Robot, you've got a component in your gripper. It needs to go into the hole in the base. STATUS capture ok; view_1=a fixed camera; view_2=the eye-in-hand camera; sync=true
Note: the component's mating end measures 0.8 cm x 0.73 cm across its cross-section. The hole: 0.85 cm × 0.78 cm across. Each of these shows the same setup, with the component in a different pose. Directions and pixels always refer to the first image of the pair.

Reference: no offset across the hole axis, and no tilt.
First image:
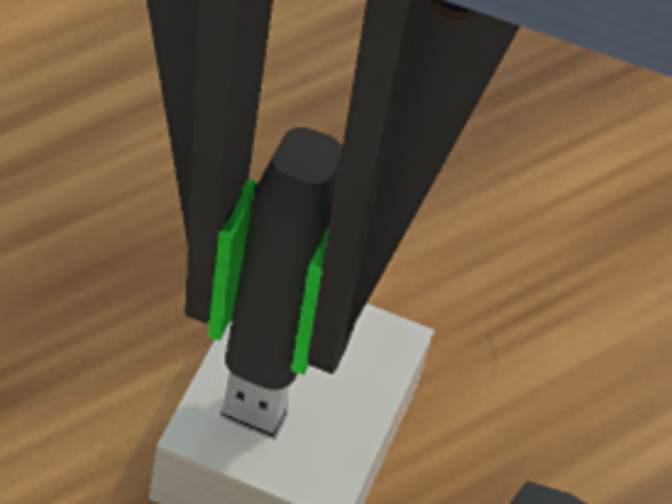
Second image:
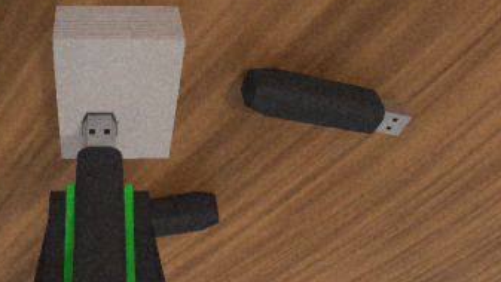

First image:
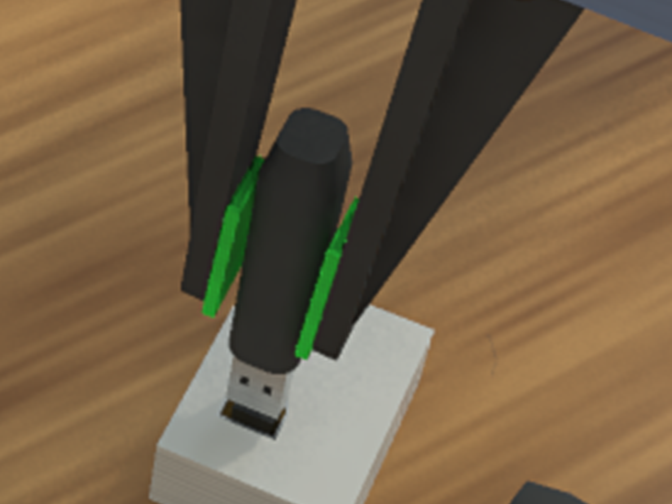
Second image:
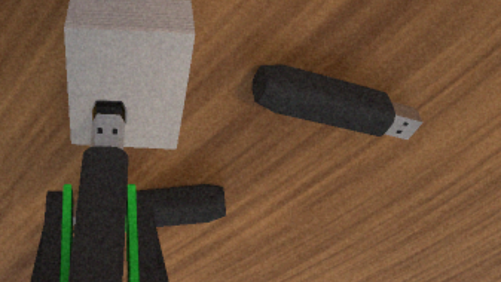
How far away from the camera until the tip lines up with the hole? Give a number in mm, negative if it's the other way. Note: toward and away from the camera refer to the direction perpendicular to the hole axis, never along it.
0.0
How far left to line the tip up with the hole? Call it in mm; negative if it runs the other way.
0.1

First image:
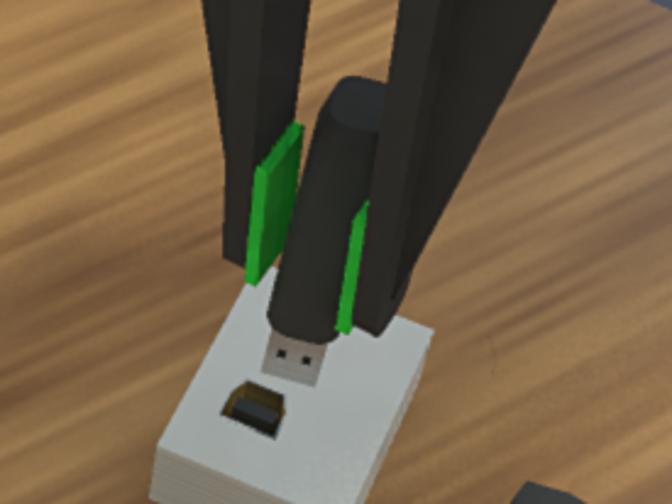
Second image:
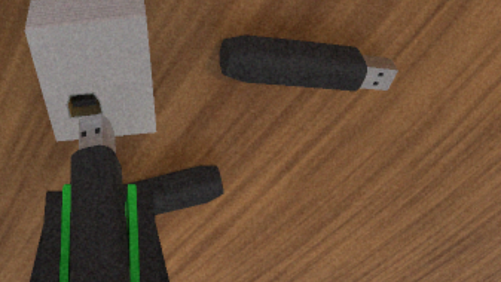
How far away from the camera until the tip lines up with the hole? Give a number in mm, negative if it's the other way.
-1.6
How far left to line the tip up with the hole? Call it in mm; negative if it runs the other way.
3.7
